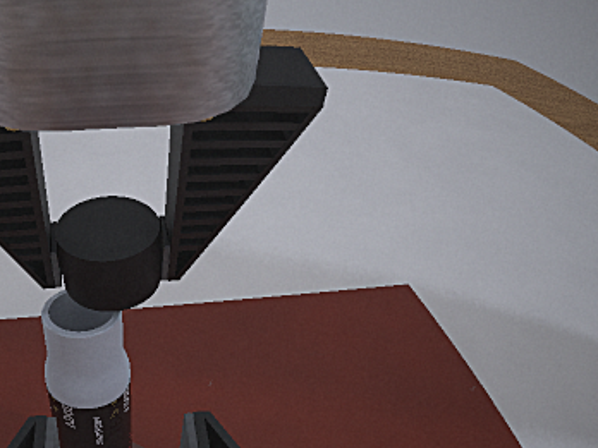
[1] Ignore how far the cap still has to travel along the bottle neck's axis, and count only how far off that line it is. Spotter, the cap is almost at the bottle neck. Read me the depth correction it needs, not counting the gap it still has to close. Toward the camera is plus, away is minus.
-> +4.9 mm
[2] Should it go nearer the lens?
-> Yes
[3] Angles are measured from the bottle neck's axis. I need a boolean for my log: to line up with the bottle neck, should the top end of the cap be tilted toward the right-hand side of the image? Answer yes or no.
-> yes
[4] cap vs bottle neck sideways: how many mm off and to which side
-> 9.7 mm, right
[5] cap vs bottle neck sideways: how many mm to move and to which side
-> 9.7 mm, left
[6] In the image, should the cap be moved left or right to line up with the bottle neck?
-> Left
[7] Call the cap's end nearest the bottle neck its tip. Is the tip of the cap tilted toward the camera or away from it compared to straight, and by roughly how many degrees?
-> Away from the camera, 7°
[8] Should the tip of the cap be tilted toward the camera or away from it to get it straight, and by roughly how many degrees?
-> Toward the camera, 7°
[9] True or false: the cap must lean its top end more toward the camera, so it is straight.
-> False
